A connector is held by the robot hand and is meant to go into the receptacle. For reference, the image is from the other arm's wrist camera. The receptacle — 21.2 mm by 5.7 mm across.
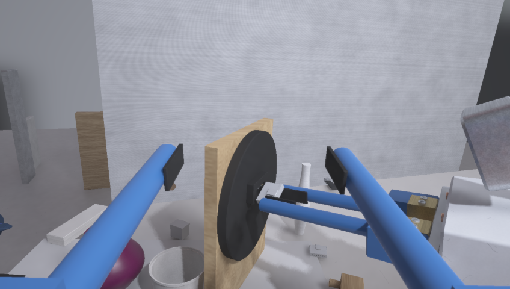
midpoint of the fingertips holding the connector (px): [272, 196]
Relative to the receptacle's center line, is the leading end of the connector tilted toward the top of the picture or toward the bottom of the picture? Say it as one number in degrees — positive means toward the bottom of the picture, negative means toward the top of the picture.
1
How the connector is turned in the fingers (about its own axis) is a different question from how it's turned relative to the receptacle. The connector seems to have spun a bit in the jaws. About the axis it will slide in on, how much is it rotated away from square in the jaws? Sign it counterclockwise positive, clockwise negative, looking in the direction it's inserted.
32°
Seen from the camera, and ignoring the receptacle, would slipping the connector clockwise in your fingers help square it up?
Yes
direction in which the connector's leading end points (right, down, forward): [-0.81, -0.07, 0.59]
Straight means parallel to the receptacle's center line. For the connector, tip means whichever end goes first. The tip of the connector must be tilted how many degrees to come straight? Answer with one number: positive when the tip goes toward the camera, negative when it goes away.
+15°
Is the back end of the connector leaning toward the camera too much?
Yes
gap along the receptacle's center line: 4 mm
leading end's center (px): [261, 192]
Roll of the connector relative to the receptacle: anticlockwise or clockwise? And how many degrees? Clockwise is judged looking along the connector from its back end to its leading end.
anticlockwise, 32 deg
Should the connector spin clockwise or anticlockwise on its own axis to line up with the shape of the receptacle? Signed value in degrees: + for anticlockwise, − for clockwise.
-32
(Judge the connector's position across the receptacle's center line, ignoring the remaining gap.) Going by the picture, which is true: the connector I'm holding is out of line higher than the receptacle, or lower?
lower
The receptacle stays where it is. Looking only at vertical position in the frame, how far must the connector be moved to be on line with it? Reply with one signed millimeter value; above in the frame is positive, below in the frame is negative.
+4 mm
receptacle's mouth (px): [260, 187]
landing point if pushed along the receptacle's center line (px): [258, 191]
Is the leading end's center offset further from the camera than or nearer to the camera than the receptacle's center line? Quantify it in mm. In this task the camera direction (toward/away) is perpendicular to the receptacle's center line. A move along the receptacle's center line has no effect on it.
Unclear from this view: somewhere between 14 mm nearer and 1 mm nearer. I'd look again from closer, or from another side.
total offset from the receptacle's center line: 7 mm
